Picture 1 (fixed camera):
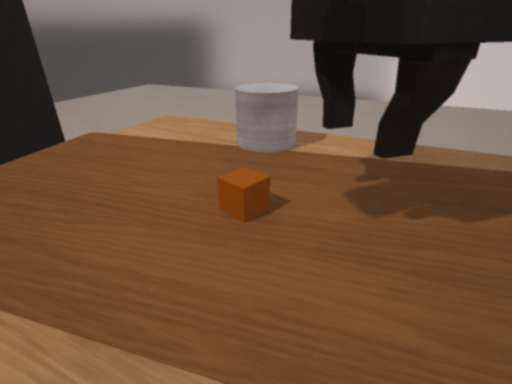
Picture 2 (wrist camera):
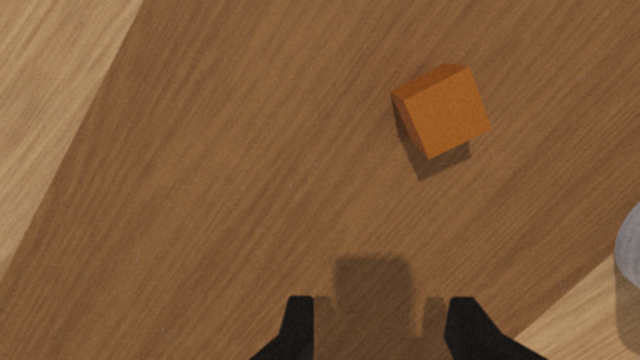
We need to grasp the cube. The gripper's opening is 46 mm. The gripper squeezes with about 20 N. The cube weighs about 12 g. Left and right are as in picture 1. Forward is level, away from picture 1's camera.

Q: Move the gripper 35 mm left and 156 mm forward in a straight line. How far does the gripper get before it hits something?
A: About 88 mm
